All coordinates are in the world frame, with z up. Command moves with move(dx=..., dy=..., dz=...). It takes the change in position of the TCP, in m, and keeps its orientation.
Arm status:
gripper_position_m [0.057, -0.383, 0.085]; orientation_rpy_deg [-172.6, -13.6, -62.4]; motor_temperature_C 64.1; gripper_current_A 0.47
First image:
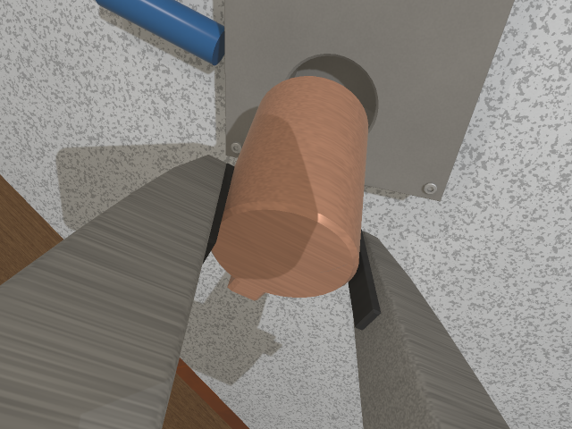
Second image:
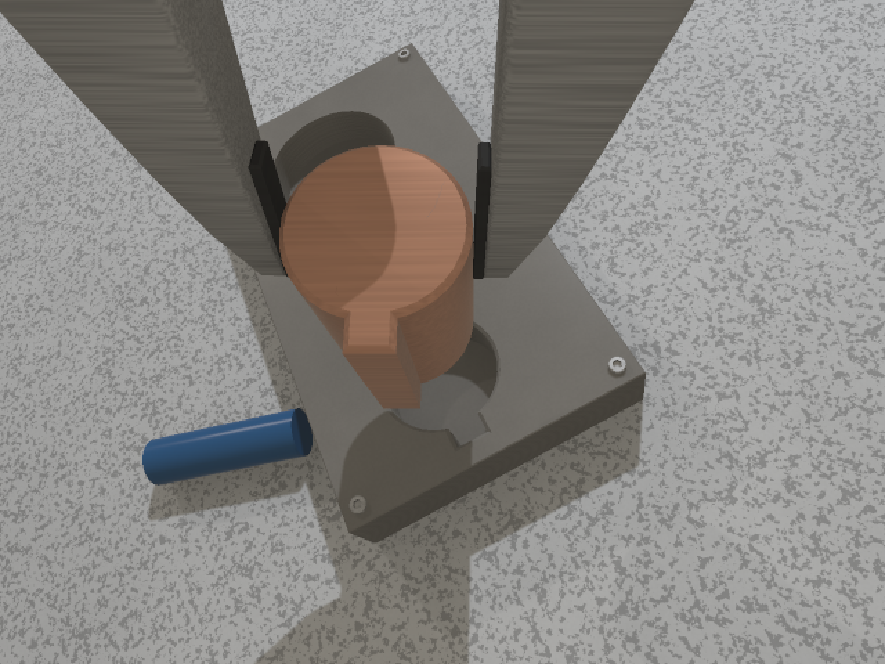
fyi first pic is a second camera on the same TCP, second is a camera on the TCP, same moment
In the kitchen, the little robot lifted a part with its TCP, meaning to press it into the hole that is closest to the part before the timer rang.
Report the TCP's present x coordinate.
0.057 m
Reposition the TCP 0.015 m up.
move(dx=0.000, dy=0.000, dz=0.015)
